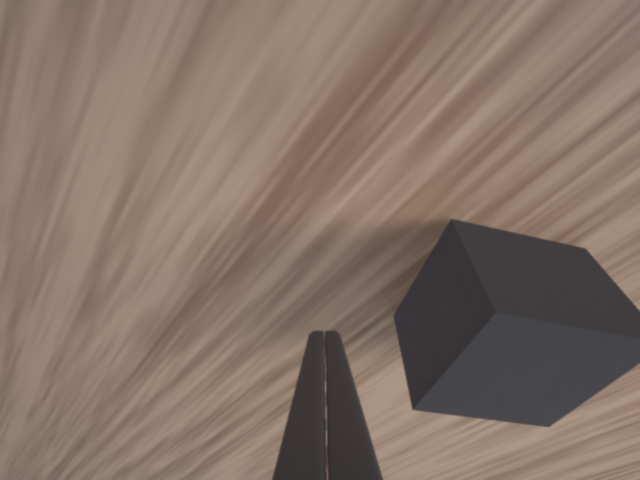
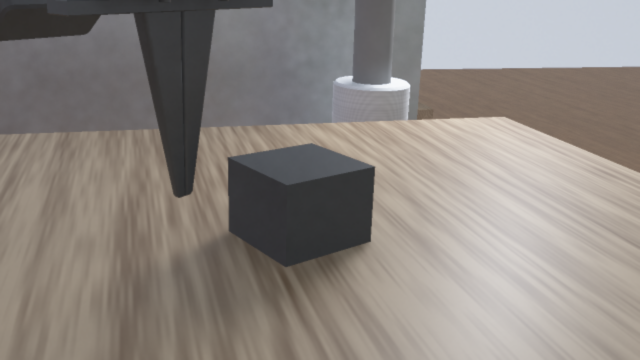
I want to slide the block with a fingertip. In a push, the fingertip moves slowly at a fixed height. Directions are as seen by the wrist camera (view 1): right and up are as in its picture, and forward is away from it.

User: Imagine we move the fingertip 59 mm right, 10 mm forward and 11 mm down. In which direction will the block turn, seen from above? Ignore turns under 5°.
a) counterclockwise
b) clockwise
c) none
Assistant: c

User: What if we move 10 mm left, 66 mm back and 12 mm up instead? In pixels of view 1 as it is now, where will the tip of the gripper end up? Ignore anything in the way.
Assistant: [256, 367]

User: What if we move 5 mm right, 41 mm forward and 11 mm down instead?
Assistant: [335, 335]

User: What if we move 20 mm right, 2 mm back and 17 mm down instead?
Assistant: [389, 388]

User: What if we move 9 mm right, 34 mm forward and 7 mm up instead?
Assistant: [345, 295]
